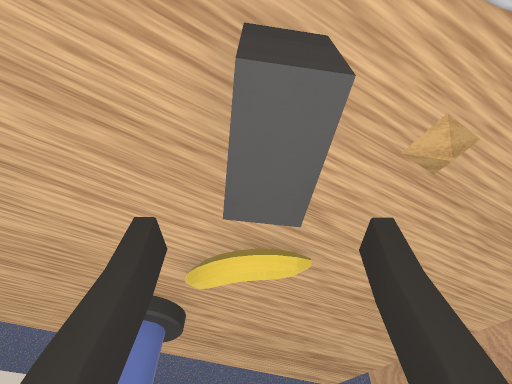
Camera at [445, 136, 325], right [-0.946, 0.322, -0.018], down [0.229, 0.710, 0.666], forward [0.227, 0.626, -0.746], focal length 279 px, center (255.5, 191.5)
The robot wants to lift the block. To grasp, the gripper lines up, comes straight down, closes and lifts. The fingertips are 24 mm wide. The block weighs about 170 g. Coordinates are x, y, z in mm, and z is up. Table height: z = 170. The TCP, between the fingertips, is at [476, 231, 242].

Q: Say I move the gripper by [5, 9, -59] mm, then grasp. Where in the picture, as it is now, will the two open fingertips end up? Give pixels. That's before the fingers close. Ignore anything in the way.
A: [187, 173] and [332, 173]

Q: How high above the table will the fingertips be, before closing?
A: 13 mm

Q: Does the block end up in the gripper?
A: Yes.

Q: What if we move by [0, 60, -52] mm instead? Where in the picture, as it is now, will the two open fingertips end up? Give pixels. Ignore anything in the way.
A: [224, 229] and [351, 230]

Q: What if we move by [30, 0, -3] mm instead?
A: [111, 240] and [298, 241]

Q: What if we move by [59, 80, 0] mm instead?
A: [149, 322] and [284, 323]

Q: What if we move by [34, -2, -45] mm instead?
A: [131, 186] and [285, 186]
